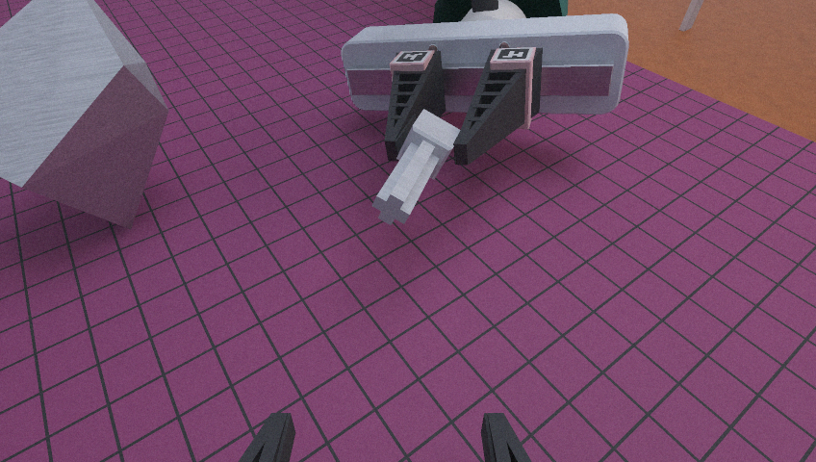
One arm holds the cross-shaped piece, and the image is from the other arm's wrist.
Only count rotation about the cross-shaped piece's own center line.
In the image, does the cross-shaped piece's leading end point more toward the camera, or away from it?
toward
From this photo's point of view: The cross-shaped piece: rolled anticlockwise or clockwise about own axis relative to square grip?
clockwise
